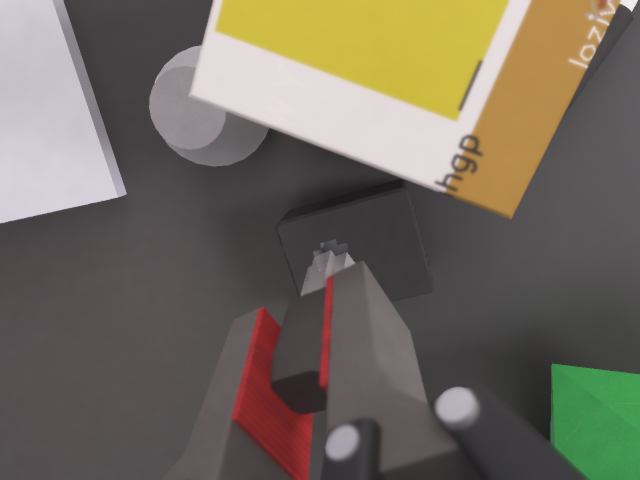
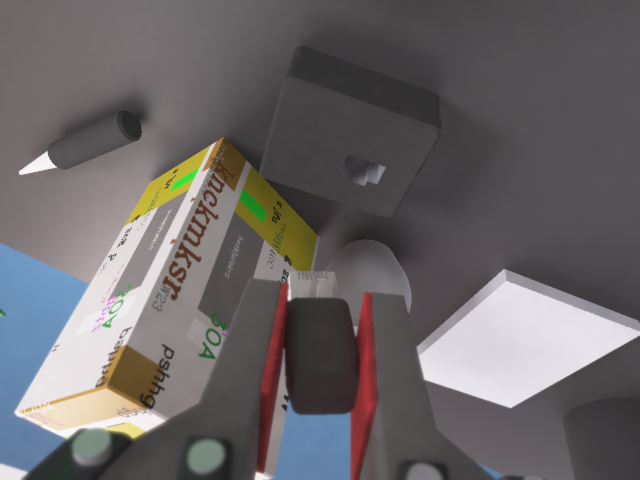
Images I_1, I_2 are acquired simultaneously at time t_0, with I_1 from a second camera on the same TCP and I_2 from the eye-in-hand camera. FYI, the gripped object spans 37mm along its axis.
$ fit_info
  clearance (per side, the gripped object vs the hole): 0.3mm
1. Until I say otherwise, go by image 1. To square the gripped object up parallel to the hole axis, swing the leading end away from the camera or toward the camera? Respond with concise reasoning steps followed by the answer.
If it were straight, the gripped object would be seen about 20° from end-on
It's seen about 41° from end-on
Its back end leans 41 - 20 = 21° away from the camera, so its leading end points toward the camera
=> away

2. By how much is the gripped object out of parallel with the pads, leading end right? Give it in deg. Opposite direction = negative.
8

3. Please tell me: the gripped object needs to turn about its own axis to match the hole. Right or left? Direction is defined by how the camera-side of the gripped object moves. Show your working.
Across its leading end, its midline runs from [315, 275] to [353, 260]
Matched to the hole, that would run from [313, 272] to [355, 264]
So it's rolled about 12° left
=> right

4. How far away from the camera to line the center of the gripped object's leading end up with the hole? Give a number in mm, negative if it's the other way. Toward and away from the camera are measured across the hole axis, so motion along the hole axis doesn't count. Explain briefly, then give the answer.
Image 1: leading end at [334, 268], hole at [332, 256]
Image 2: leading end at [310, 281], hole at [362, 169]
Let g be the gap along the axis, d the offset away from image 1's camera, and s the offset to the right in image 1
s ≈ 1.5 mm
In image 1 it looks 2.6 mm out along the axis: 0.33 g + 0.94 d - 0.01 s = 2.6
In image 2 it looks 29.7 mm out along the axis: 0.62 g - 0.5 d - 0.61 s = 29.7
Solving: g = 40.2 mm, d = -11.3 mm
=> 11.3

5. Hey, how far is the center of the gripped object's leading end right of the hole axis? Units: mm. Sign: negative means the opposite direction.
1.5

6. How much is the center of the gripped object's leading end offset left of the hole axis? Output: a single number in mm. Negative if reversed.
-1.5
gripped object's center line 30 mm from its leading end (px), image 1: [314, 362]
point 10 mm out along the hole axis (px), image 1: [329, 266]
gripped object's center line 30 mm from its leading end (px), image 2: [321, 366]
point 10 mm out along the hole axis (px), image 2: [360, 191]
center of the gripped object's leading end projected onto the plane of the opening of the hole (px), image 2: [330, 181]
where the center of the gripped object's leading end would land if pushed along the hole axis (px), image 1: [347, 228]
